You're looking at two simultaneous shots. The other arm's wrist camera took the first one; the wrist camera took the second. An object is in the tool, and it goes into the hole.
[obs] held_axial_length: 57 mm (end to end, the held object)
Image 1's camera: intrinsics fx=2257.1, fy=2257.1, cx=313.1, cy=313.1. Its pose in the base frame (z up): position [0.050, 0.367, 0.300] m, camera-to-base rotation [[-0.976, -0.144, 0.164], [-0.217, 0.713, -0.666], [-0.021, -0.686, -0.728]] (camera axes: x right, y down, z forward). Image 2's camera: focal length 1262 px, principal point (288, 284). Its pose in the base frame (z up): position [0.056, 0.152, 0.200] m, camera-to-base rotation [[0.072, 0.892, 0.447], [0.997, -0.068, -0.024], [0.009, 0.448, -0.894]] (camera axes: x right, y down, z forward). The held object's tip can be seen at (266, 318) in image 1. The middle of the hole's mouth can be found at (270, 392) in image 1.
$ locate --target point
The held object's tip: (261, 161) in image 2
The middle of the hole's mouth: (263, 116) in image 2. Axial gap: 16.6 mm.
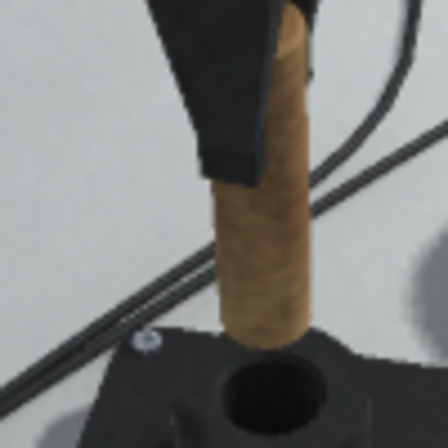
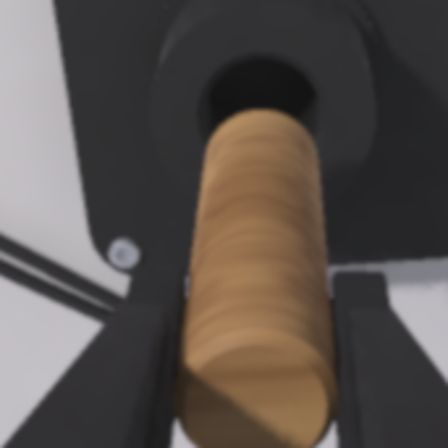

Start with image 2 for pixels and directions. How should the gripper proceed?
It's lined up and straight, so slide it straight in.
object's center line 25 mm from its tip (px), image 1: (260, 197)
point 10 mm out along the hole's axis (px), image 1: (267, 349)
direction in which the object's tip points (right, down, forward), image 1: [0.02, 0.68, 0.73]
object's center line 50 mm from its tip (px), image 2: (256, 367)
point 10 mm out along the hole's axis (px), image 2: (262, 142)
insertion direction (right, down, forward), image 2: [-0.01, -0.45, 0.89]
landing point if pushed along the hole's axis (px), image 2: (262, 116)
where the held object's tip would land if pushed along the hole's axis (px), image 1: (270, 392)
